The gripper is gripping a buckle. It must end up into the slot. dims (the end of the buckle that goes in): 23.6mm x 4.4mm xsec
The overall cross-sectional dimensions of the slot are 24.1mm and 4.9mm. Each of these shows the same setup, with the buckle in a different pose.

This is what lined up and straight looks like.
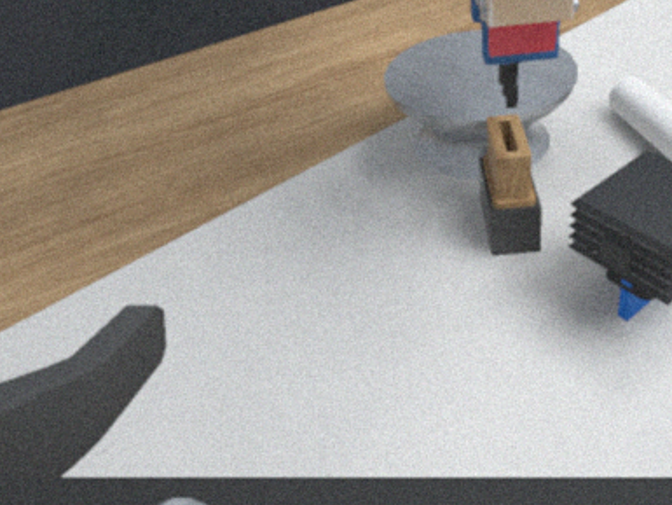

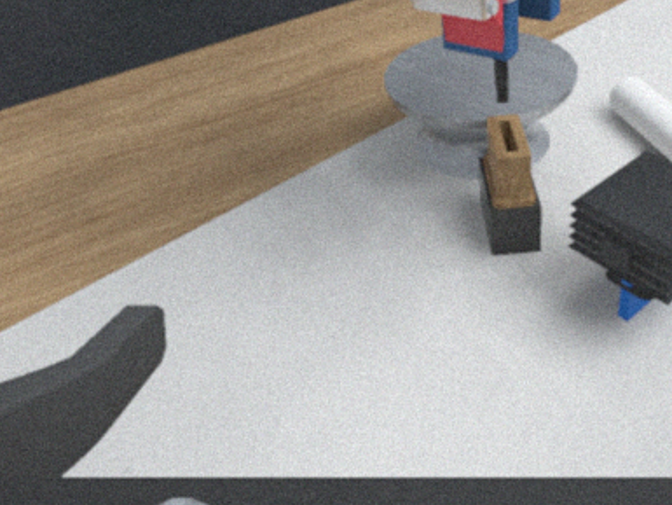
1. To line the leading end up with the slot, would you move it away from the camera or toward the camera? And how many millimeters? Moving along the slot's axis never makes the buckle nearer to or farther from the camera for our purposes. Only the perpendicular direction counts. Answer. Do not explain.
1.3 mm away
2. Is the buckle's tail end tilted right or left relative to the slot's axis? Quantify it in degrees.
0 degrees
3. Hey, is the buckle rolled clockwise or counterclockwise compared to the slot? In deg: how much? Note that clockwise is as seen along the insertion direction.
5 degrees clockwise
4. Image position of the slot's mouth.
[508, 135]

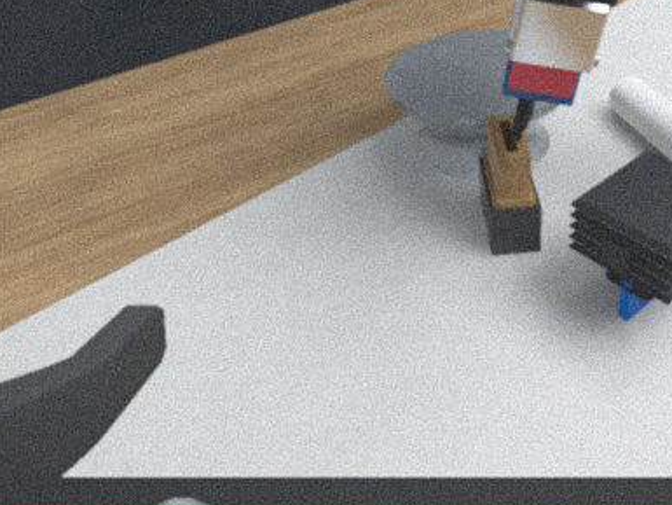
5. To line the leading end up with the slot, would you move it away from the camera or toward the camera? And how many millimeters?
0.8 mm toward
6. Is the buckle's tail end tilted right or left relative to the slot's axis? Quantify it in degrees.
11 degrees right
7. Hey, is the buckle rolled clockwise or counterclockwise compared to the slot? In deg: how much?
23 degrees clockwise
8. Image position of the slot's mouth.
[508, 135]

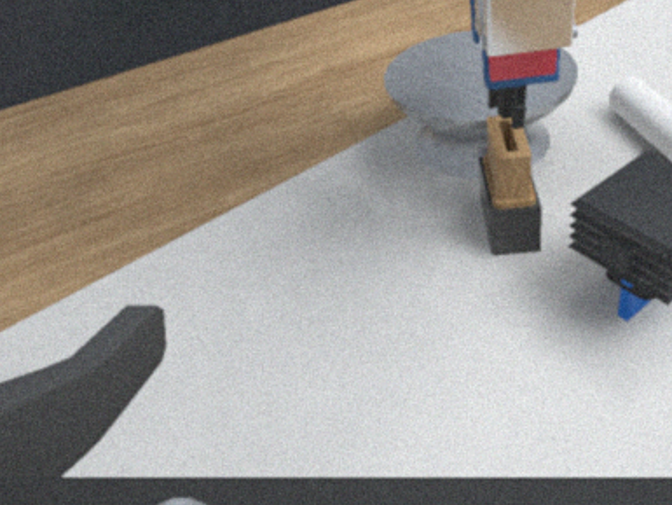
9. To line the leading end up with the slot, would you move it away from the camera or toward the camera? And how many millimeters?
5.9 mm away
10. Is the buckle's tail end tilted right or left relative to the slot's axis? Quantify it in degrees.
4 degrees right
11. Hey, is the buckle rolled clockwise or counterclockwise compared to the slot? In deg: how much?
21 degrees counterclockwise
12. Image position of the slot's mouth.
[508, 135]

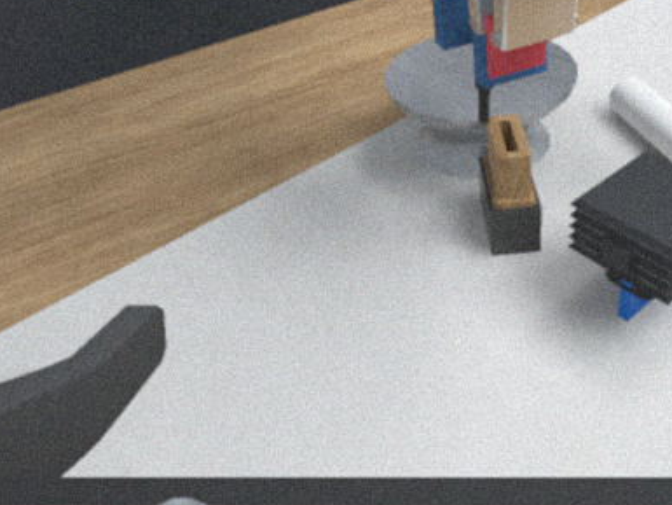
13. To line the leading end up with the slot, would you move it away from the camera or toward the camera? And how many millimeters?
6.9 mm toward
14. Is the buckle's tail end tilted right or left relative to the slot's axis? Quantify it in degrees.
2 degrees right
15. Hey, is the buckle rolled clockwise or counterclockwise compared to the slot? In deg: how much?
6 degrees clockwise
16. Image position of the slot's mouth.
[508, 135]

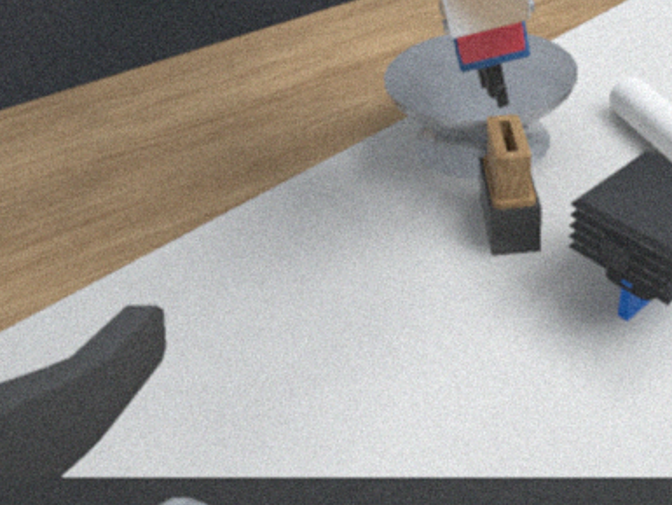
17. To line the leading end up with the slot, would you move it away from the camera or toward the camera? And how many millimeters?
6.3 mm toward
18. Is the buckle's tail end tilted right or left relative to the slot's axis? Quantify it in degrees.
9 degrees left
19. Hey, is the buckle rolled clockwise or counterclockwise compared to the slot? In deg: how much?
13 degrees counterclockwise
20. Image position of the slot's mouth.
[508, 135]

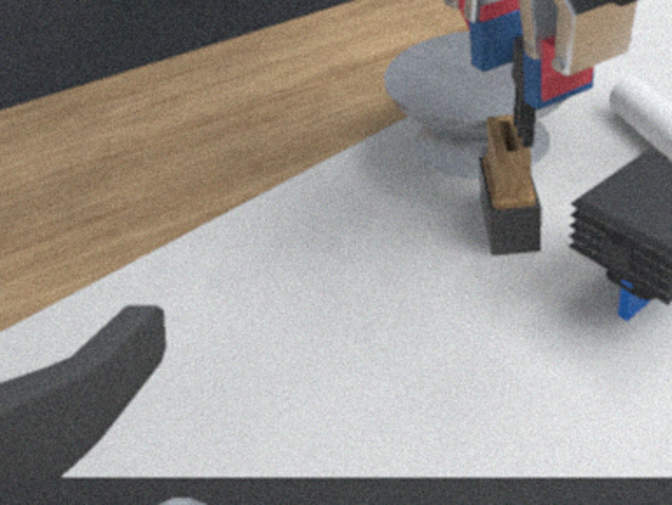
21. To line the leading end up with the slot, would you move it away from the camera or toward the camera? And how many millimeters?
2.9 mm away
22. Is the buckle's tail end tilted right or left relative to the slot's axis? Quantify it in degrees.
4 degrees right
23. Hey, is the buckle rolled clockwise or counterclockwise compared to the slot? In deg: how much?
1 degree counterclockwise
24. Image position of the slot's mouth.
[508, 135]

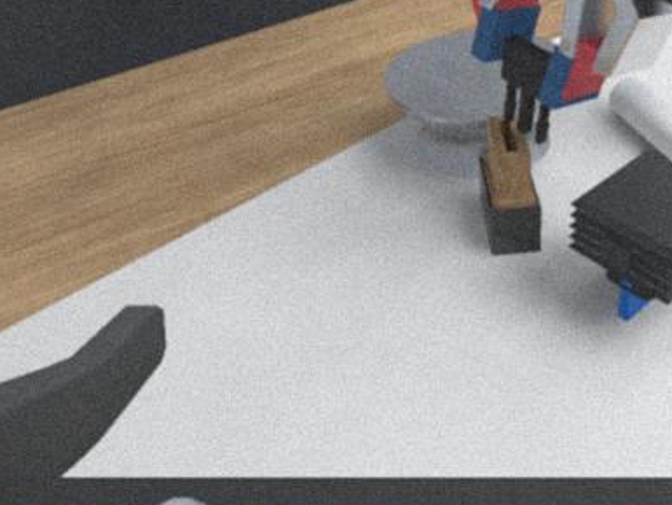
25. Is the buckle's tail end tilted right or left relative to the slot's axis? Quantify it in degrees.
5 degrees right
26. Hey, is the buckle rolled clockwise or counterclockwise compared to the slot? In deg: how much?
33 degrees counterclockwise
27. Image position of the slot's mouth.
[508, 135]
